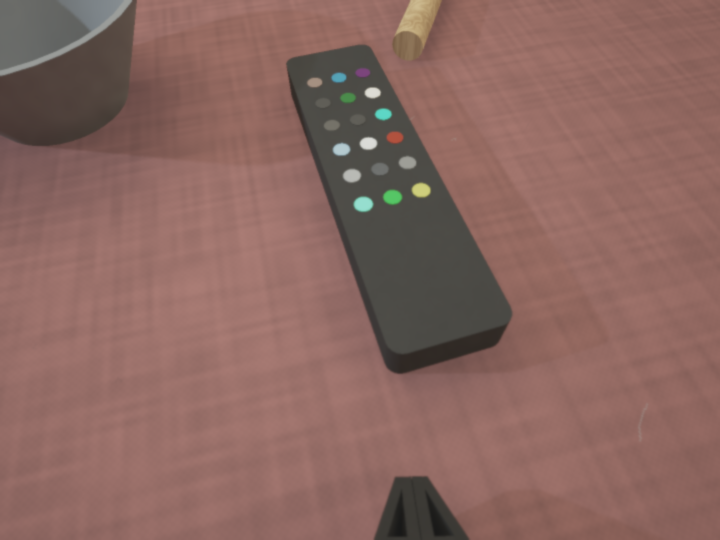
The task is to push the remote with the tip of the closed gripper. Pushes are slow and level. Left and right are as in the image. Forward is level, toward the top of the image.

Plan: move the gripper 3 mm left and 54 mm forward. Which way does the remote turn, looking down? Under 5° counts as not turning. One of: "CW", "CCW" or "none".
none

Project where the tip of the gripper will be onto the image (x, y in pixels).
(393, 328)

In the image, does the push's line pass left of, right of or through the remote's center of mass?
Through it
